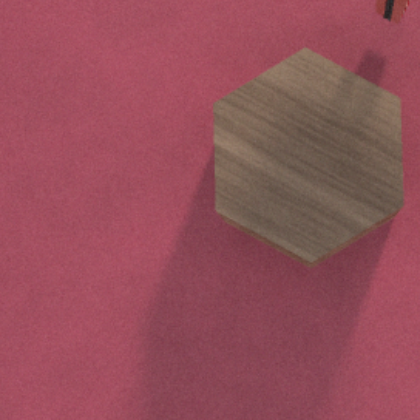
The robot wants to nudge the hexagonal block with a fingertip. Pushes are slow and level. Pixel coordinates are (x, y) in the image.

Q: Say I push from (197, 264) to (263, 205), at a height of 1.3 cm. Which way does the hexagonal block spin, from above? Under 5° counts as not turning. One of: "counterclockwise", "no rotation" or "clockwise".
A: no rotation
